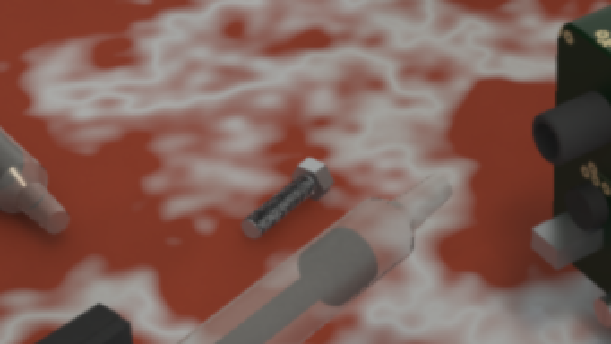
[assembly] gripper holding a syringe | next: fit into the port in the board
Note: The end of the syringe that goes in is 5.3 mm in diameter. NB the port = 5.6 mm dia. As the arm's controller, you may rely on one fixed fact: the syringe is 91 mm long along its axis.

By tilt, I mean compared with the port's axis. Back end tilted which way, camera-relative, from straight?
Toward the camera.

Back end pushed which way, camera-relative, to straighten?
Away from the camera.

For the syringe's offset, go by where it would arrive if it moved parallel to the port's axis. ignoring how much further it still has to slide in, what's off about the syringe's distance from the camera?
it's too far

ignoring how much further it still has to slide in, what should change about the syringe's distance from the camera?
make it closer

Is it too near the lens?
No

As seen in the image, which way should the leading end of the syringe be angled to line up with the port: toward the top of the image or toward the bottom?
bottom

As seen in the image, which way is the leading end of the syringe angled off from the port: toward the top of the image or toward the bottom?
top

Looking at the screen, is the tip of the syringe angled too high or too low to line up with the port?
Too high
